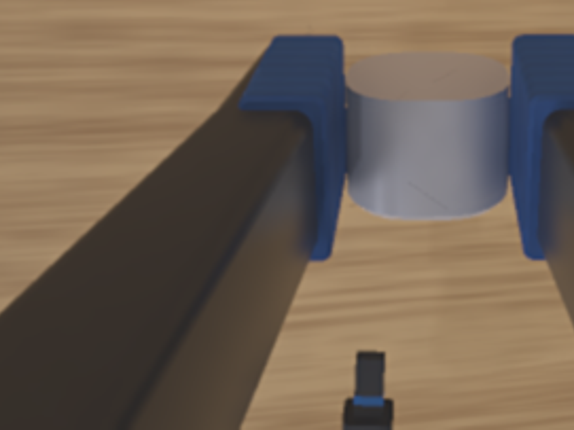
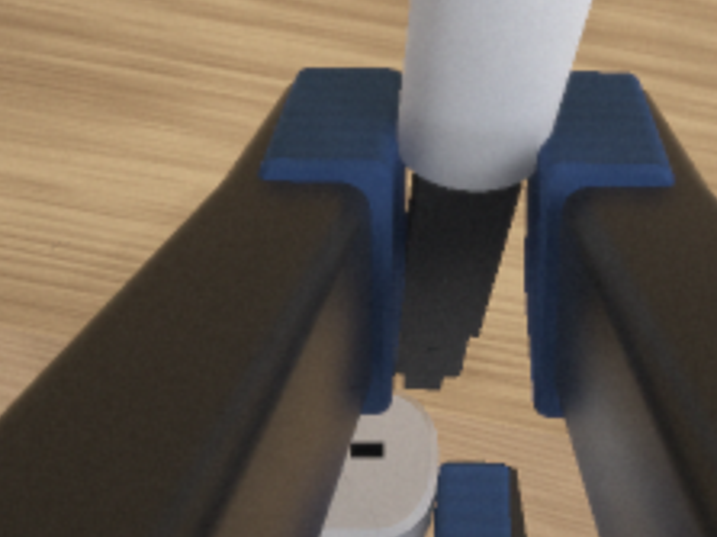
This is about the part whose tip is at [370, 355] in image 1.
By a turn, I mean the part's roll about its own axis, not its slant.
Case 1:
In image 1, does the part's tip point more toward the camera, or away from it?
toward
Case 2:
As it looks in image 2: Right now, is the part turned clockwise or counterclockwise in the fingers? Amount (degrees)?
0 degrees
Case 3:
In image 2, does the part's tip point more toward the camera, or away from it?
away
